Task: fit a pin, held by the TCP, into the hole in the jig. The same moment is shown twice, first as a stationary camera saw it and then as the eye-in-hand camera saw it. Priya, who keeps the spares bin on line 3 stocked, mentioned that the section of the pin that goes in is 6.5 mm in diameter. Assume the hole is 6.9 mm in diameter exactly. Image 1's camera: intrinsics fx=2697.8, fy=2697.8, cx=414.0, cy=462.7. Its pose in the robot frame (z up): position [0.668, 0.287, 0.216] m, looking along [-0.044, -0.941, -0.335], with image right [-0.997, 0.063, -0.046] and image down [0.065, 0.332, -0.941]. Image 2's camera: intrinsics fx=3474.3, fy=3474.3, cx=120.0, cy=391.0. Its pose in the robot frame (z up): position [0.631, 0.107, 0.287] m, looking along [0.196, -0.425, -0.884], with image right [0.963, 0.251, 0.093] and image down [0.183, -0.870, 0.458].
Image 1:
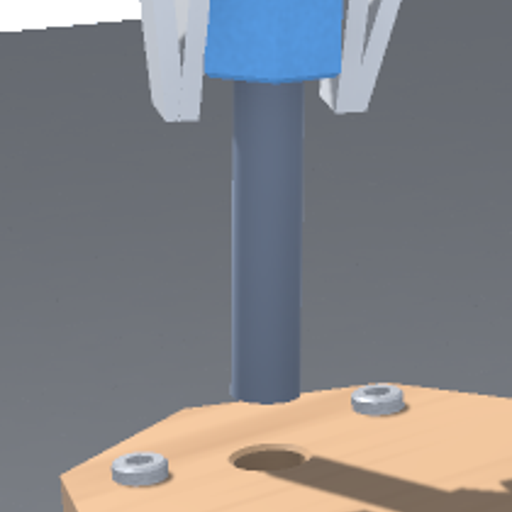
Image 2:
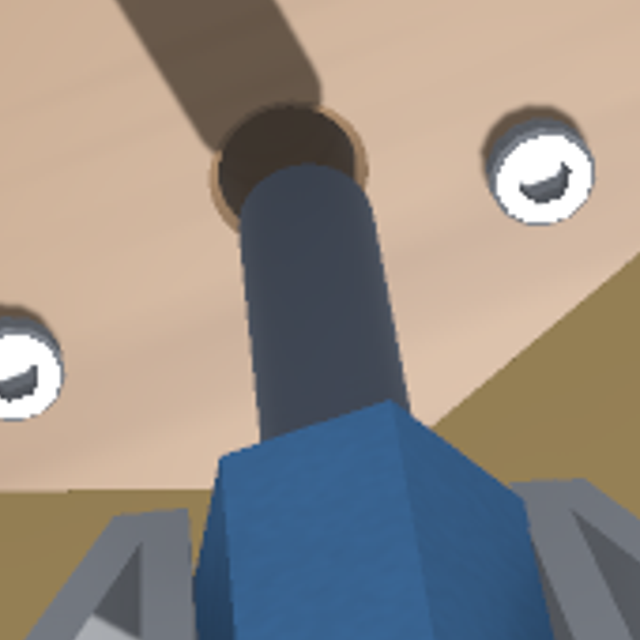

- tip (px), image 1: [265, 394]
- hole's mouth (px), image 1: [269, 457]
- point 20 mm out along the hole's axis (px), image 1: [255, 252]
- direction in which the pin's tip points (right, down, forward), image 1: [-0.03, 0.95, 0.31]
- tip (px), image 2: [306, 226]
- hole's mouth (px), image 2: [288, 174]
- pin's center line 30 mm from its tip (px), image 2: [352, 542]
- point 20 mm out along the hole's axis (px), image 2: [350, 357]
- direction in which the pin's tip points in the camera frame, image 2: [-0.01, -0.46, 0.89]
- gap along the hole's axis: 6.3 mm
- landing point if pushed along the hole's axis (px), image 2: [288, 173]
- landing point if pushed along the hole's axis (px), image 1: [269, 457]
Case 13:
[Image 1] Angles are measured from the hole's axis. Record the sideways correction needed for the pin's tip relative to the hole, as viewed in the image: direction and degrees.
Right, 4°
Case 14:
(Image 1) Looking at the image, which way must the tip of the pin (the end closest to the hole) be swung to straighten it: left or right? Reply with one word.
right
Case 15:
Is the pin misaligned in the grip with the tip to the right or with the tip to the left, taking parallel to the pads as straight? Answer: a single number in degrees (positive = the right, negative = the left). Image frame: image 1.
0
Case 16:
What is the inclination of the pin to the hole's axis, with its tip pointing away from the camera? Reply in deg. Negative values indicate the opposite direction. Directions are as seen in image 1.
-1
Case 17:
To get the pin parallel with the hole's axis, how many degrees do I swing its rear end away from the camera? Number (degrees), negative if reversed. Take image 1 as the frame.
-1
